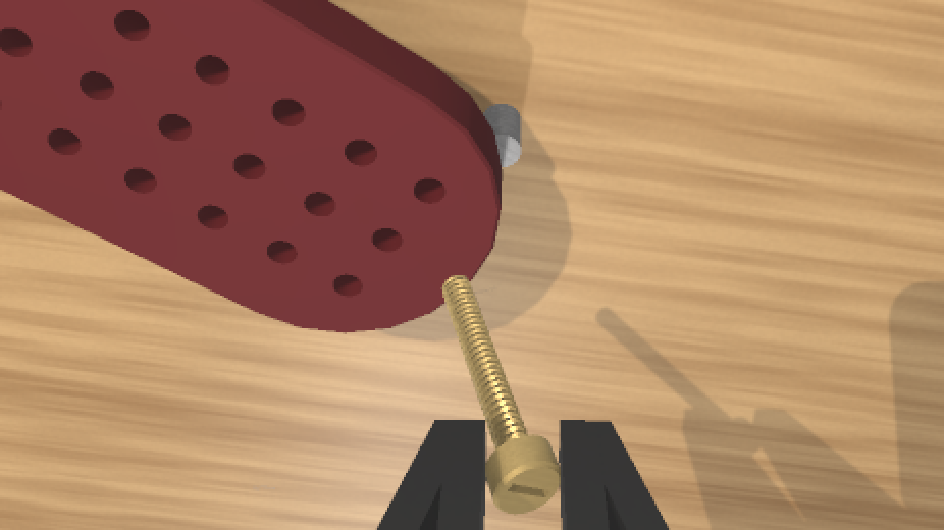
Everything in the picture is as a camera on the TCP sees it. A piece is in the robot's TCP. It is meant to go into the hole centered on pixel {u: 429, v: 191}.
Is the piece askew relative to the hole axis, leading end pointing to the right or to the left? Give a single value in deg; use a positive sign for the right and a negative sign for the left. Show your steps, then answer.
Leading end at (455, 285)
20 mm back along its center line: (518, 461)
If it were straight, that would be at (437, 477)
The difference has a component of 78.7 px to the right
At about 12.5 px/mm, that's 78.7 / 12.5 = 6.3 mm
Its rear end leans asin(6.3 / 20) = 18° that way, so its leading end points to the left
=> -18
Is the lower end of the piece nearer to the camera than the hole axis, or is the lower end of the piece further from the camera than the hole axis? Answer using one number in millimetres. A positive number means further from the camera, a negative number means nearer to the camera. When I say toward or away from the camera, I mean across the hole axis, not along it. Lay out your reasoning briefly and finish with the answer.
Leading end at (455, 285), hole at (429, 191)
Gap along the axis ≈ 12.4 mm
Pushed straight in, it lands at (463, 203)
Its miss has a component of 8.3 px further from the camera
Scale that way ≈ 6.84 px/mm
Offset = 8.3 / 6.84 = 1.2 mm
=> 1.2
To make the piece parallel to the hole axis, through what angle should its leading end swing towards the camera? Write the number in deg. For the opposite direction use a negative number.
4
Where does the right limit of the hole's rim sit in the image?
(445, 192)
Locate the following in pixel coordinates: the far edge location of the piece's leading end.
(454, 297)
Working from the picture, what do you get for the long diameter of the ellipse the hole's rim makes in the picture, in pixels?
32
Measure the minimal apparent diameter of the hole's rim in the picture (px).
25
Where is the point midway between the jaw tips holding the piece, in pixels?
(522, 438)
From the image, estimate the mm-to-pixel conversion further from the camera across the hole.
6.9
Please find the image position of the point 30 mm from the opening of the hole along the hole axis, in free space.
(392, 434)
